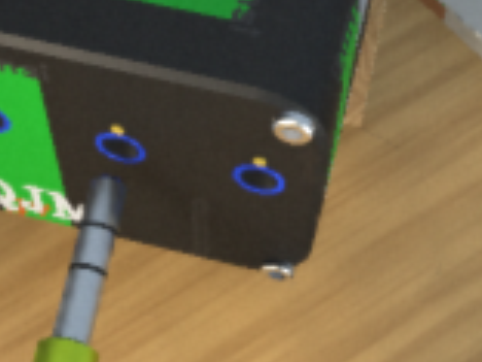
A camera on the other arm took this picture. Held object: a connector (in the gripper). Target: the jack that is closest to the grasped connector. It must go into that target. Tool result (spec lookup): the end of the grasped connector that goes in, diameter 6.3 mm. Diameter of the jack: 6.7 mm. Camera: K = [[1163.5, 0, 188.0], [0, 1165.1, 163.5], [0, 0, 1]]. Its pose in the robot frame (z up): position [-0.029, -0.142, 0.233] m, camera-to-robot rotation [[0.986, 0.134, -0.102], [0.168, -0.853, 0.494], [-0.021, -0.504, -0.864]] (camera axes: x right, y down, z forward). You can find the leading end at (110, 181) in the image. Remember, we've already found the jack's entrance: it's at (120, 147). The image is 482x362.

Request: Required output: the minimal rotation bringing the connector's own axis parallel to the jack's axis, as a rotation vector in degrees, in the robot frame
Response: [-2, 0, -5]
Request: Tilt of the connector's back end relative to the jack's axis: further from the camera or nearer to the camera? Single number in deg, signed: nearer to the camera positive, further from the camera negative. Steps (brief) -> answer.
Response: If it were straight, the connector would be seen about 63° from end-on
It's seen about 64° from end-on
Its back end leans 64 - 63 = 1° further from the camera, so its leading end points nearer to the camera
So: -1
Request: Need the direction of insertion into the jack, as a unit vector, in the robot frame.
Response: [0.10, 1.00, 0.00]
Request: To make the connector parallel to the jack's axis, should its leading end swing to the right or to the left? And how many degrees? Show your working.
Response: Leading end at (110, 181)
30 mm back along its center line: (68, 349)
If it were straight, that would be at (53, 344)
The difference has a component of 16.5 px to the right
At about 6.42 px/mm, that's 16.5 / 6.42 = 2.6 mm
Its back end leans asin(2.6 / 30) = 5° that way, so its leading end points to the left
So: 5° right
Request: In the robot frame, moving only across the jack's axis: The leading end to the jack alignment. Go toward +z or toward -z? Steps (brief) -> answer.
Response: Move to the right ≈ -0.3 mm, along [0.97, -0.10, -0.24]
Move further from the camera ≈ -1.7 mm, along [-0.24, 0.02, -0.97]
z: -0.3 × -0.24 + -1.7 × -0.97 = 1.7 mm
So: +z
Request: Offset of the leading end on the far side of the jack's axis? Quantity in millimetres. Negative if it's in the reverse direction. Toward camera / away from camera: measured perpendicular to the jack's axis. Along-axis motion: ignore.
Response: 1.7
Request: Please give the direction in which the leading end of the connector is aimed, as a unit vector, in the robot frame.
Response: [0.02, 1.00, 0.04]
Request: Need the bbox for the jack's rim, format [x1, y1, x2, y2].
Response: [101, 136, 139, 158]
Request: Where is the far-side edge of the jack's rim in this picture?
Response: (117, 156)
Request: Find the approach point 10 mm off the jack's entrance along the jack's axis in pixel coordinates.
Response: (102, 198)
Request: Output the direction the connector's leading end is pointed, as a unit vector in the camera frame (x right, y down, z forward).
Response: [0.19, -0.87, 0.46]
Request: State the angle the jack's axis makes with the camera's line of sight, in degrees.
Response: 62
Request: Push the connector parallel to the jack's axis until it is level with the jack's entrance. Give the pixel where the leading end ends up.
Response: (120, 153)
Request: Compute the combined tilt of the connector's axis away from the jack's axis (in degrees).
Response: 5
